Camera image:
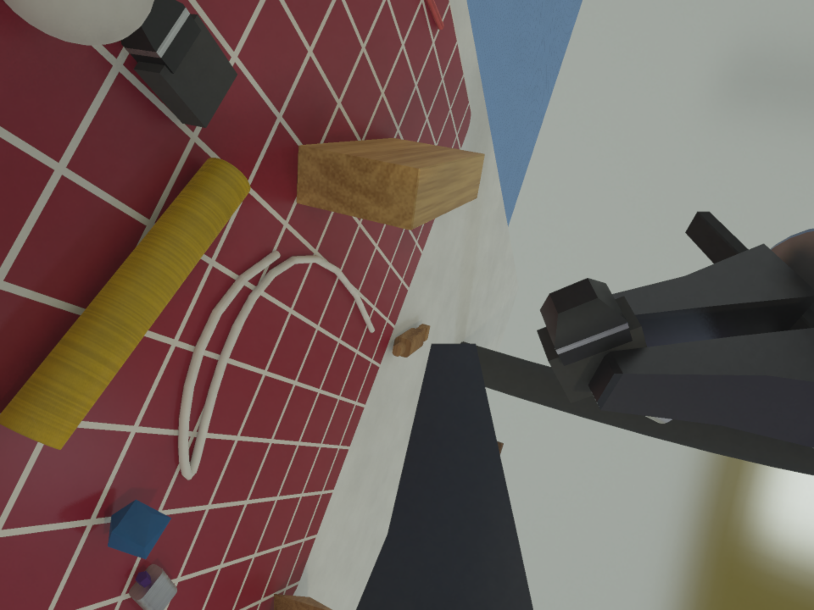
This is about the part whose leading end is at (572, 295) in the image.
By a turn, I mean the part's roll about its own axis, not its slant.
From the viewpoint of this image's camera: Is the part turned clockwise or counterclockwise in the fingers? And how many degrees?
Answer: 3 deg clockwise
